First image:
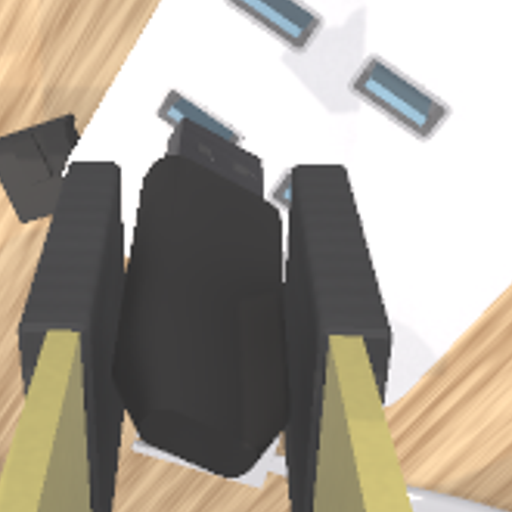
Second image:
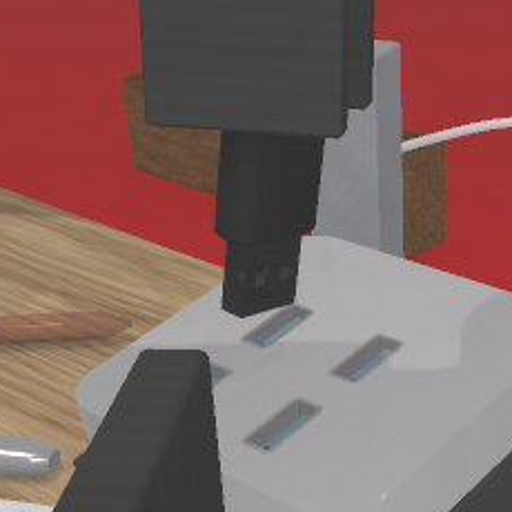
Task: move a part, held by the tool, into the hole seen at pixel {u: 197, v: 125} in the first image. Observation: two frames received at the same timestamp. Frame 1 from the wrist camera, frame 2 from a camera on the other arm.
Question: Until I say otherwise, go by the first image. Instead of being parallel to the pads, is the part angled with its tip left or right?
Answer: right
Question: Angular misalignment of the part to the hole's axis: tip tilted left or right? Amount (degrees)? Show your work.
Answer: Tip at (214, 150)
50 mm back along its center line: (198, 438)
If it were straight, that would be at (66, 324)
The difference has a component of 121.8 px right
At about 11.2 px/mm, that's 121.8 / 11.2 = 10.9 mm
Its back end leans asin(10.9 / 50) = 13° that way, so its tip points left
Answer: left, 13°
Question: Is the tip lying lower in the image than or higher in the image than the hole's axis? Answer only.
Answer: higher
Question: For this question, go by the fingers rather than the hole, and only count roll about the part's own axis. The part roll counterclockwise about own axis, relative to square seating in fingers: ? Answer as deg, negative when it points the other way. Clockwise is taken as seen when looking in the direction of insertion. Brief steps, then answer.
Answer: Across its tip, its midline runs from (174, 128) to (254, 171)
Square in the fingers, that would run from (168, 148) to (261, 151)
So it's rolled about 30° clockwise
Answer: -30
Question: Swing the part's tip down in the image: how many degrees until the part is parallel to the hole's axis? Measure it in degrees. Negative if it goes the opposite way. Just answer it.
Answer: 13
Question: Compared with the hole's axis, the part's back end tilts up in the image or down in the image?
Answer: down
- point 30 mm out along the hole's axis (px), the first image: (131, 193)
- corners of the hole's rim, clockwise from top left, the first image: (171, 88), (240, 137), (223, 162), (155, 114)
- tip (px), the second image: (258, 306)
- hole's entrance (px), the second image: (282, 424)
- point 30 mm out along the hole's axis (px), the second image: (248, 259)
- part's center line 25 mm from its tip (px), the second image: (273, 145)
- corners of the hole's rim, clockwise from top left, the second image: (245, 440), (297, 399), (319, 409), (267, 450)
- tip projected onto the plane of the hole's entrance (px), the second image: (277, 398)
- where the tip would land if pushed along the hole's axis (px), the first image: (245, 114)
